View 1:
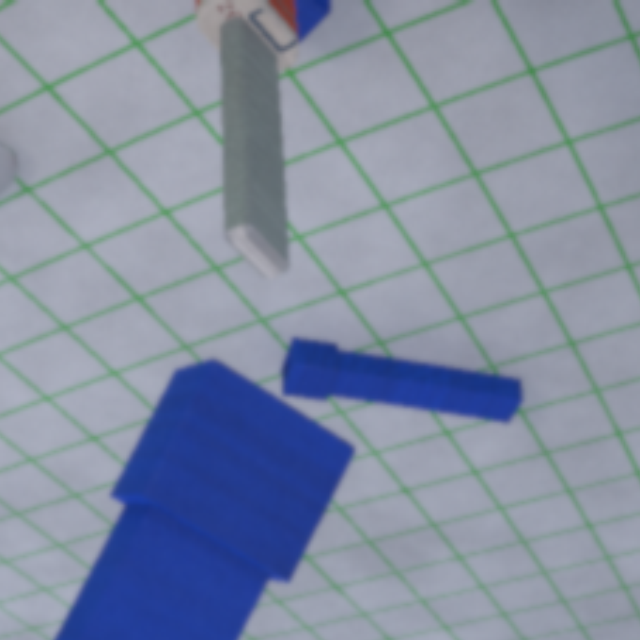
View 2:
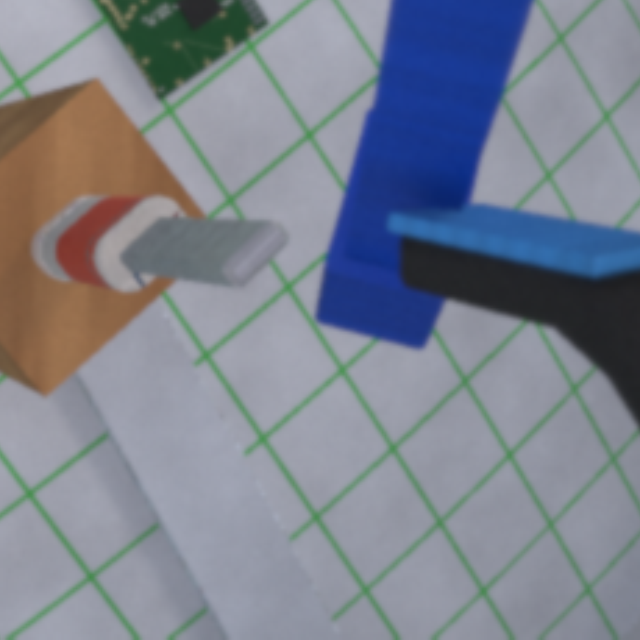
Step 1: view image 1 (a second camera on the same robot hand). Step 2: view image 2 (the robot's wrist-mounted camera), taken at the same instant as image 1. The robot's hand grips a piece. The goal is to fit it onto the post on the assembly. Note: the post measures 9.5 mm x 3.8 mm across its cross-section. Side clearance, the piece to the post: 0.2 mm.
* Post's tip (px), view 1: [257, 258]
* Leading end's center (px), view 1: [265, 406]
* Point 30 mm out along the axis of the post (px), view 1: [261, 480]
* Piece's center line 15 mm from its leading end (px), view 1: [198, 537]
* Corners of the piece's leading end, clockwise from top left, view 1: [174, 367], [213, 355], [360, 448], [311, 452]
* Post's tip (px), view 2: [259, 254]
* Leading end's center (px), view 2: [390, 259]
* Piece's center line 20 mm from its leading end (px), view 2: [413, 178]
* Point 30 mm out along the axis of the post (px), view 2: [386, 263]
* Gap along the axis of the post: 23.8 mm
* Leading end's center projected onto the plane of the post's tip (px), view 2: [290, 252]
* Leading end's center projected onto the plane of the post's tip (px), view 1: [261, 233]

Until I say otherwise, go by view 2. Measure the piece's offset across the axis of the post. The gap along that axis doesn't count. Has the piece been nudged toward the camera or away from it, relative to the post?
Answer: Away from it

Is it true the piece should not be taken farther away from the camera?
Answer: Yes

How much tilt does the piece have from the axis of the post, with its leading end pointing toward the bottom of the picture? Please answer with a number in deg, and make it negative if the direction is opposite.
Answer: 22

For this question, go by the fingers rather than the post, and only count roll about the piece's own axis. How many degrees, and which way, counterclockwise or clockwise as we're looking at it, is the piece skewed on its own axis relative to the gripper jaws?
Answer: 14 degrees clockwise

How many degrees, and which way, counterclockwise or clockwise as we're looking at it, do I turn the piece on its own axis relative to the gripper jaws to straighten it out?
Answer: 14 degrees counterclockwise

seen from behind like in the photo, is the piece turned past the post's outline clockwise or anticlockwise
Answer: anticlockwise

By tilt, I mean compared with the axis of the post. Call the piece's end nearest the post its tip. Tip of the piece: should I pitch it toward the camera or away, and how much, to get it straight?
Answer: Toward, 26°

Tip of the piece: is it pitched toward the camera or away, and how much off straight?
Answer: Away, 26°

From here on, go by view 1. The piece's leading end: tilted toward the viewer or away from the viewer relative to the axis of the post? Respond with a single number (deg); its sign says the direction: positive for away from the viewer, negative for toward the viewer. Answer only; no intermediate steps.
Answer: -20

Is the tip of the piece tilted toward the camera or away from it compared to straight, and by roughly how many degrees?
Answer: Toward the camera, 20°
